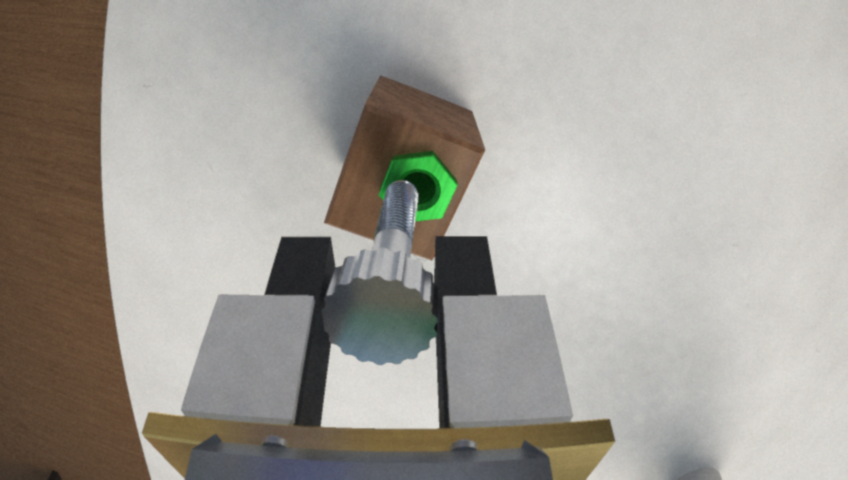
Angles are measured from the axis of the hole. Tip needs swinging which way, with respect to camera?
Away from the camera.
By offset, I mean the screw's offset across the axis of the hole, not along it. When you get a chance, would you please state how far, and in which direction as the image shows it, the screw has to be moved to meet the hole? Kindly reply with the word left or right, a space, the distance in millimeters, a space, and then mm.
right 5.7 mm
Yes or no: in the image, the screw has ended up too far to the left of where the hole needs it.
Yes
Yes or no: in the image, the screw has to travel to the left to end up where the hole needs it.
No
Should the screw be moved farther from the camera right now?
No
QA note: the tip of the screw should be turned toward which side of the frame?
Left
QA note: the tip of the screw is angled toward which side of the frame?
Right
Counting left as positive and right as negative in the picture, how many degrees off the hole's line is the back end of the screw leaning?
2°
